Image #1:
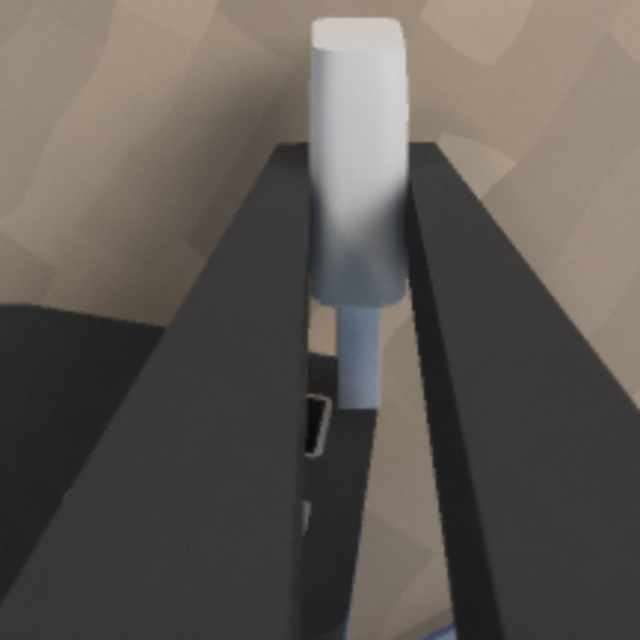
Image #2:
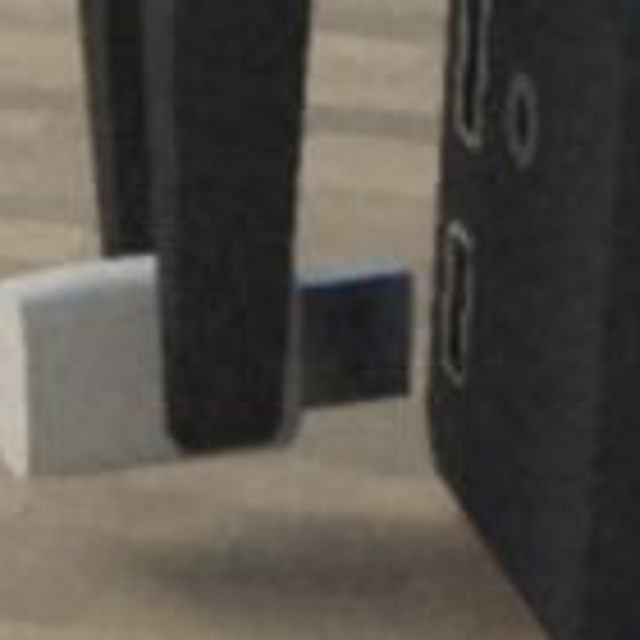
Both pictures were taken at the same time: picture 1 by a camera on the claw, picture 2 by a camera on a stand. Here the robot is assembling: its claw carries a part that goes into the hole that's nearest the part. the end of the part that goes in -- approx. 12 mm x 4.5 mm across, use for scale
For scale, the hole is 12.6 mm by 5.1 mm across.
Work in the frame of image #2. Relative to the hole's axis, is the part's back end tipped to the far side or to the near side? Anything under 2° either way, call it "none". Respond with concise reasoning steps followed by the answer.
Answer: If it were straight, the part would be seen about 75° from end-on
It's seen about 67° from end-on
Its back end leans 75 - 67 = 8° to the near side, so its tip points to the far side
Answer: near side
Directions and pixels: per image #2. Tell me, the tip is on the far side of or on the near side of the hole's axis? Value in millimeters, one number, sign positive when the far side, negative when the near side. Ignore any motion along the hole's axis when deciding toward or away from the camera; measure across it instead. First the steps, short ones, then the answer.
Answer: Image #2: tip at (403, 327), hole at (457, 304)
Image #1: tip at (357, 385), hole at (296, 422)
Let g be the gap along the axis, d the offset away from image #2's camera, and s the offset downward in image #2
s ≈ 1.7 mm
In image #2 it looks 5.0 mm out along the axis: 0.96 g + 0.28 d = 5.0
In image #1 it looks 5.8 mm across the axis (right is positive): 0.94 d - 0.34 s = 5.8
Solving: g = 3.2 mm, d = 6.8 mm
Answer: 6.8
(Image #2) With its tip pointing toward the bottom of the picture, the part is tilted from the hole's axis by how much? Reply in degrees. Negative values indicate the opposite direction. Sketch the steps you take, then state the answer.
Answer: Tip at (403, 327)
30 mm back along its center line: (93, 369)
If it were straight, that would be at (80, 349)
The difference has a component of 20.5 px toward the bottom of the picture
At about 11.31 px/mm, that's 20.5 / 11.31 = 1.8 mm
Its back end leans asin(1.8 / 30) = 3° that way, so its tip points toward the top of the picture
Answer: -3
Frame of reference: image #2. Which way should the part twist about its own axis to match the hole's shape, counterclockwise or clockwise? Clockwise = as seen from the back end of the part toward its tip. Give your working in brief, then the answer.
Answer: Across its tip, its midline runs from (403, 390) to (404, 263)
Matched to the hole, that would run from (400, 388) to (406, 265)
So it's rolled about 5° counterclockwise
Answer: clockwise
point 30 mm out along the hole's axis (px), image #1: (338, 146)
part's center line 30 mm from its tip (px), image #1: (357, 109)
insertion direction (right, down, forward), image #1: [-0.14, 0.96, 0.24]
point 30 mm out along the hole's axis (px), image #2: (128, 326)
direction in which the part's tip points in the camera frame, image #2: [0.94, -0.16, 0.31]
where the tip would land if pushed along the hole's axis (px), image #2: (437, 325)
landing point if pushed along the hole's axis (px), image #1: (353, 413)
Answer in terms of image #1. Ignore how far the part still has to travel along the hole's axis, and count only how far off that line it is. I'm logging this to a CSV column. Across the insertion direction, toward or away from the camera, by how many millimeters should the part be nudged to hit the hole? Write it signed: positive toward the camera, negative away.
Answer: 4.1
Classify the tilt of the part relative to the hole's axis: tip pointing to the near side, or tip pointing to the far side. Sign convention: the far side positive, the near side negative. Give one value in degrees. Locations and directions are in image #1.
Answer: 0
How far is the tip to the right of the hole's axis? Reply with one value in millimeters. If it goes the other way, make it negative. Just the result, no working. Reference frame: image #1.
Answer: 5.7
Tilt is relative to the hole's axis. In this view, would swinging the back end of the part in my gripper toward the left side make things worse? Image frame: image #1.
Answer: Yes
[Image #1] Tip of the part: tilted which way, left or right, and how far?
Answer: 8° to the right
